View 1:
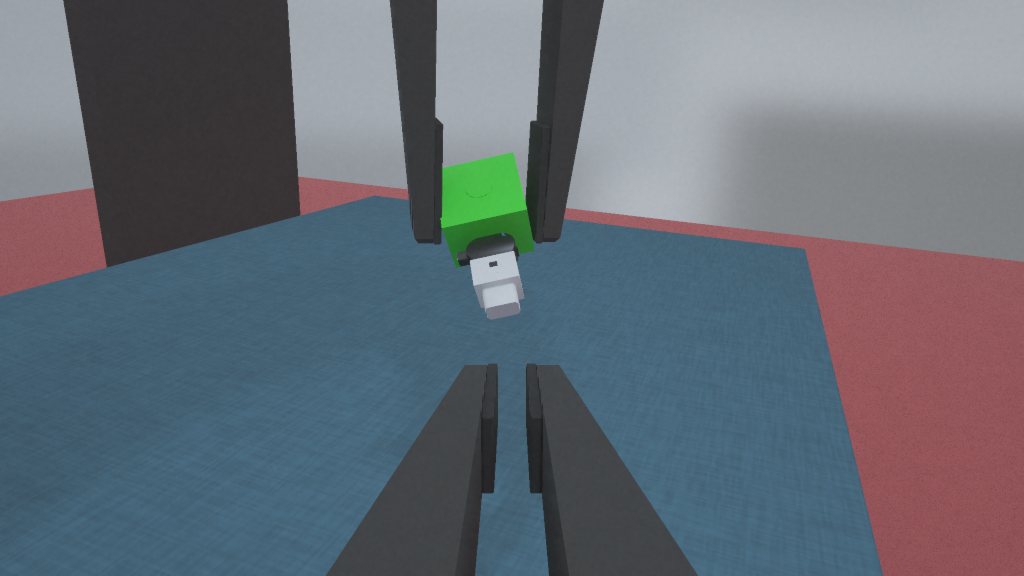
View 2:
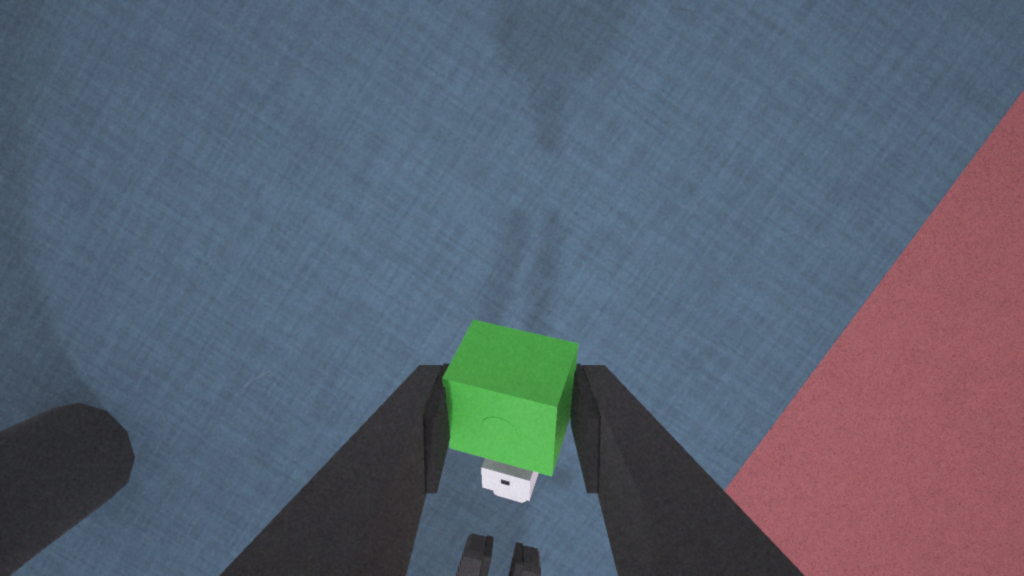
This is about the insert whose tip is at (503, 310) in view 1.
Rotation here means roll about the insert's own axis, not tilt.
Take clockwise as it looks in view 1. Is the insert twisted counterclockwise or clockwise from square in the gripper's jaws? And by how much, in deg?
Counterclockwise, 17.7°
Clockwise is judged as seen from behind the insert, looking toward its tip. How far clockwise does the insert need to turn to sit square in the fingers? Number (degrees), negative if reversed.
-17.7
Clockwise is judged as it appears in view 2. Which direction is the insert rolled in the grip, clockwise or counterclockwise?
Clockwise
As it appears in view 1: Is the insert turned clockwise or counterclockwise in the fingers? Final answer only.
Counterclockwise
